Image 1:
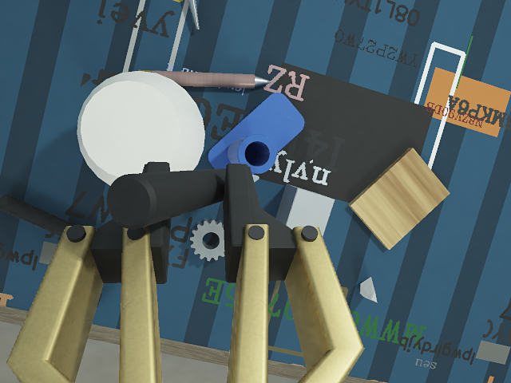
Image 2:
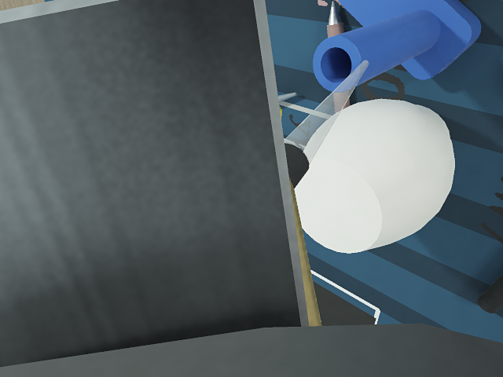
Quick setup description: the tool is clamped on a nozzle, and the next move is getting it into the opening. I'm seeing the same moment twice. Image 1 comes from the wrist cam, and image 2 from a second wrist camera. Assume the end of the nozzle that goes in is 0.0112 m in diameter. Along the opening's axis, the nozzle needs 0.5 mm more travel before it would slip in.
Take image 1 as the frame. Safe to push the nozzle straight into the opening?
No. Swing the nozzle's rear end 21° right, pivoting on its tip. Move the nozzle 13 mm up in the image. Then guide it straight in.
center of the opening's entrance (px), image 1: (257, 153)
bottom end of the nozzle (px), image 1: (257, 177)
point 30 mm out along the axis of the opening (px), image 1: (266, 154)
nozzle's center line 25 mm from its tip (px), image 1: (245, 179)
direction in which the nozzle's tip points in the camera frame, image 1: [0.24, -0.07, 0.97]
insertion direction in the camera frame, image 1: [-0.11, -0.10, 0.99]
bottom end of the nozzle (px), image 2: (366, 62)
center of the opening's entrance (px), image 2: (335, 65)
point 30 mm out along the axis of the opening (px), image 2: (290, 83)
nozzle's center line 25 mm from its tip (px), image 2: (334, 103)
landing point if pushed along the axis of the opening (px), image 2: (366, 62)
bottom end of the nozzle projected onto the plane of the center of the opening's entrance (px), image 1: (257, 177)

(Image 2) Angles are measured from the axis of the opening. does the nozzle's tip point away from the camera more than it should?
no
